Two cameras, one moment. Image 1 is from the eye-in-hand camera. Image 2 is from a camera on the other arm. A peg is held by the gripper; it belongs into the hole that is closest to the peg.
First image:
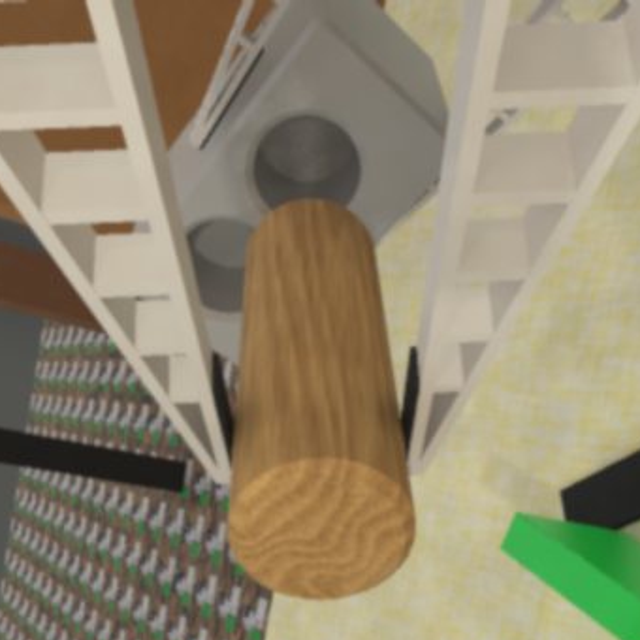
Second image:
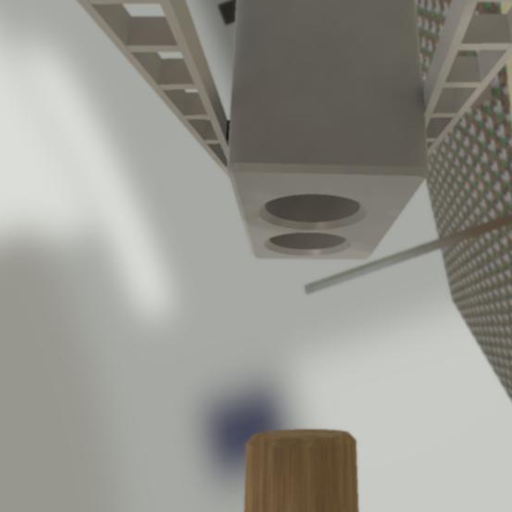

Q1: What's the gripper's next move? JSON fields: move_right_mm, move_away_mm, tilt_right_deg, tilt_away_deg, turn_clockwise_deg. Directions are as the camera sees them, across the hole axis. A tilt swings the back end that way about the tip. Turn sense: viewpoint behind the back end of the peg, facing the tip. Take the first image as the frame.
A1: {"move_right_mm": -0.8, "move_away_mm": 5.9, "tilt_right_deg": -1, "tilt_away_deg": 1, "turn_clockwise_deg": 0}
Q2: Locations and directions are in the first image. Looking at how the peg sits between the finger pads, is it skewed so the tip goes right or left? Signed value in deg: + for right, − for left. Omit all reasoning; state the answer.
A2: 0.0
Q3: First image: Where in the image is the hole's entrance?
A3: [307, 174]
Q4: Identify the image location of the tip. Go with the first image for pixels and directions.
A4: [310, 259]
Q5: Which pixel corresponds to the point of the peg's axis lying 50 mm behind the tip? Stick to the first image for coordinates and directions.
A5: [316, 390]
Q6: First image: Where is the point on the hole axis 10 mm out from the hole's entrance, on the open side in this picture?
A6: [307, 190]
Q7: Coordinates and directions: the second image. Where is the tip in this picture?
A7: [301, 433]
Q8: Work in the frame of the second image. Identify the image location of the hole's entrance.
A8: [312, 214]
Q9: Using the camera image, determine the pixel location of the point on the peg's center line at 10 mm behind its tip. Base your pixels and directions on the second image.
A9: [301, 478]
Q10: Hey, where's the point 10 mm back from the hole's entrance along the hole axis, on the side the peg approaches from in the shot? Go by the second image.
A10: [312, 246]
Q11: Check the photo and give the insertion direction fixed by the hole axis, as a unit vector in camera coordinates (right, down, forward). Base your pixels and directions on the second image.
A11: [-0.01, -0.96, 0.29]
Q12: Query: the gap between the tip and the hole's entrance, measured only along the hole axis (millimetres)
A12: 60 mm
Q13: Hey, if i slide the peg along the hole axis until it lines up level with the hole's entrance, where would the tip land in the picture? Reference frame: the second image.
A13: [302, 208]
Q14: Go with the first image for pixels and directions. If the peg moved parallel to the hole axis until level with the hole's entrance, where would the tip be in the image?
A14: [310, 151]
